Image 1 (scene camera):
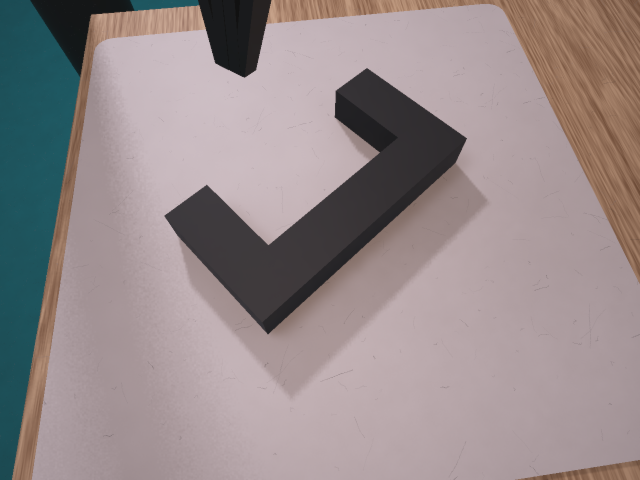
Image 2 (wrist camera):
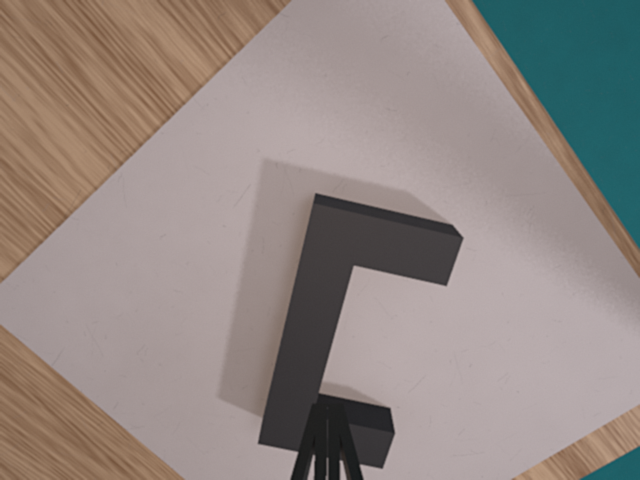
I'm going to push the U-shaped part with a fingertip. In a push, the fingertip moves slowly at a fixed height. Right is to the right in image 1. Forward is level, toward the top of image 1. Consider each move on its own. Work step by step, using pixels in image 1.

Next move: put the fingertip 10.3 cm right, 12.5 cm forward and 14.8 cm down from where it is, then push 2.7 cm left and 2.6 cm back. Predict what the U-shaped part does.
Center of mass: (334, 197)
Path: (441, 110) to (405, 140)
Looking along the push, its line passes 0.2 cm right of the center of mass.
That leaves almost no lever to turn it.
Answer: It slides along with almost no turn.

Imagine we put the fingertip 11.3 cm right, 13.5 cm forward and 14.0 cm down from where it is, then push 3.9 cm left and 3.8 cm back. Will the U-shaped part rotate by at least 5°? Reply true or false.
Center of mass: (334, 197)
Path: (457, 91) to (405, 135)
Looking along the push, its line passes 0.1 cm right of the center of mass.
That leaves almost no lever to turn it.
Answer: false

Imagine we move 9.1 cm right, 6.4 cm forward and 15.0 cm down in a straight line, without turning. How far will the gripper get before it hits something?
Path of the gripper's tip: (235, 66) to (432, 186)
Height above the table: 15.4 cm to 0.4 cm
After 16.1 cm, a finger hits the U-shaped part at (422, 177).
Answer: About 16.1 cm

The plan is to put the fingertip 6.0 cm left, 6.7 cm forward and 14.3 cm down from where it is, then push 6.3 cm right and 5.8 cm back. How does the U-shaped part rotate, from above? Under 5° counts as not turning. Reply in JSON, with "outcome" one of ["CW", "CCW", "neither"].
Center of mass: (334, 197)
Path: (190, 177) to (289, 263)
Looking along the push, its line passes 4.9 cm right of the center of mass.
Pushing on the right turns it counterclockwise.
Answer: {"outcome": "CCW"}

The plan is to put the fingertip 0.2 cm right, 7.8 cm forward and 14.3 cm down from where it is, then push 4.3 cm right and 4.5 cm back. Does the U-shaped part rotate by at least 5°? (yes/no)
Center of mass: (334, 197)
Path: (291, 162) to (364, 225)
Looking along the push, its line passes 0.1 cm right of the center of mass.
That leaves almost no lever to turn it.
Answer: no
